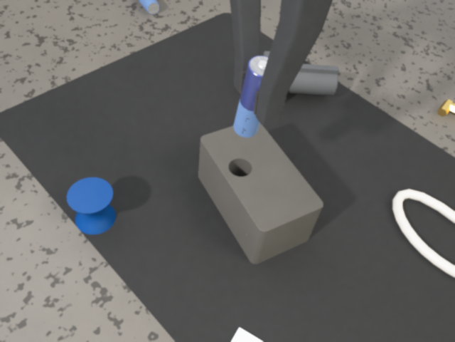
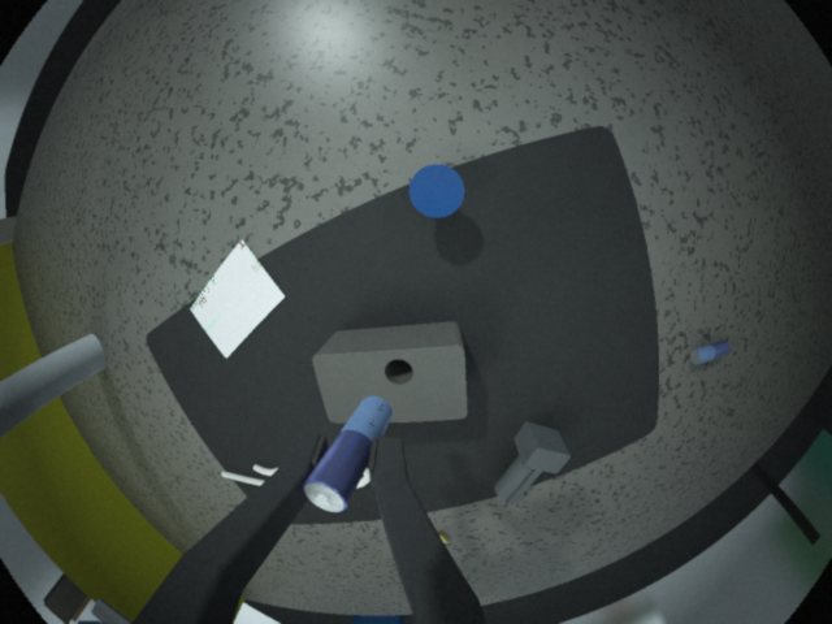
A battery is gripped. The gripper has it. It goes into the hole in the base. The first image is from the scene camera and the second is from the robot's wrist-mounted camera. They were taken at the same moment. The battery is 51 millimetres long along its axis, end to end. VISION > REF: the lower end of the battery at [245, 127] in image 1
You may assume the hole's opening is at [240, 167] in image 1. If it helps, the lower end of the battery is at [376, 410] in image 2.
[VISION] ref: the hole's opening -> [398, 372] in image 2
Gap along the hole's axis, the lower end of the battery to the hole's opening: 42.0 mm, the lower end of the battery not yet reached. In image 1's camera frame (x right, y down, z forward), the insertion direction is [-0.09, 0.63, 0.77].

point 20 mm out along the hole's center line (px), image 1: [243, 146]
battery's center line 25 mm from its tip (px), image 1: [253, 99]
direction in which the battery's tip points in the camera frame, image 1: [-0.14, 0.52, 0.84]
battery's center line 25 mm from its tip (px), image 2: [354, 447]
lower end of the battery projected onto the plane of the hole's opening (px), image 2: [390, 366]
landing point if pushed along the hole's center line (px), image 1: [237, 173]
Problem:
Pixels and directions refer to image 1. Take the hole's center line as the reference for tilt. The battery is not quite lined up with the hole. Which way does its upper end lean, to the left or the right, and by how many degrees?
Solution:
To the right, 4°
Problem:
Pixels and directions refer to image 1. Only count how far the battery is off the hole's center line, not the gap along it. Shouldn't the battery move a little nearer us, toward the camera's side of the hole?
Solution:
No
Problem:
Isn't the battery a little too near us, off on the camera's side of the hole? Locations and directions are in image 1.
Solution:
Yes
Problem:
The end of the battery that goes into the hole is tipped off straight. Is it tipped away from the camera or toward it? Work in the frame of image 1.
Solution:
away
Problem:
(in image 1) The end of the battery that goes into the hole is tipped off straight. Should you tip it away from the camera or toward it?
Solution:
toward
